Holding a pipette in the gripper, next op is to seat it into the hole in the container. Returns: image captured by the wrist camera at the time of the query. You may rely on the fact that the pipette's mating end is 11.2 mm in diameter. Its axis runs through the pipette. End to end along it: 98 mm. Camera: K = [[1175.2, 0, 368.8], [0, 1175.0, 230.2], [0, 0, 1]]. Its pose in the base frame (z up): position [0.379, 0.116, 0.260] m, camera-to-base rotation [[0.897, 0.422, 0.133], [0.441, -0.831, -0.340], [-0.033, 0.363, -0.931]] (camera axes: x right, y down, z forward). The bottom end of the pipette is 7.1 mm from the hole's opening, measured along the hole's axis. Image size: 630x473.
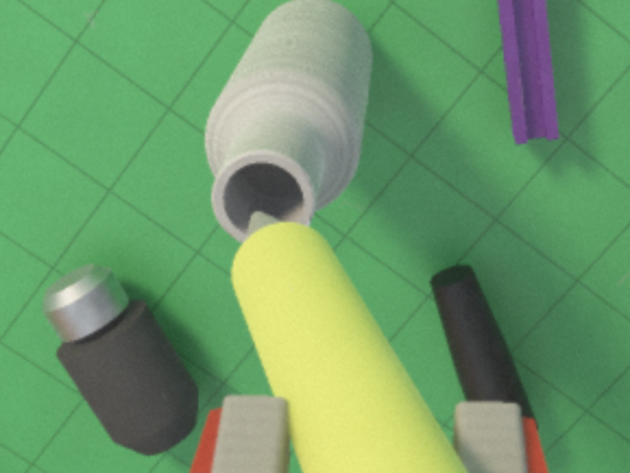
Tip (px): (258, 218)
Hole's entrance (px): (263, 201)
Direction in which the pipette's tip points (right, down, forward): [-0.25, -0.35, 0.90]
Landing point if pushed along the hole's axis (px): (263, 201)
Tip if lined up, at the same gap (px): (257, 217)
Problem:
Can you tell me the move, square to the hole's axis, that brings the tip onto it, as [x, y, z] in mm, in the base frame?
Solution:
[-0.1, 0.1, 0.0]
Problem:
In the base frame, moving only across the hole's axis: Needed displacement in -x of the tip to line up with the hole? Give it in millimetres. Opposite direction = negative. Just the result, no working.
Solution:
+0.1
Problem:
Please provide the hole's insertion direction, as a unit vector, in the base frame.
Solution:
[0.00, 0.00, -1.00]
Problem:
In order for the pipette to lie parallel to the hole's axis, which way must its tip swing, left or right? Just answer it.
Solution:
Right
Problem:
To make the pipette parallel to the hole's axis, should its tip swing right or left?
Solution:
Right
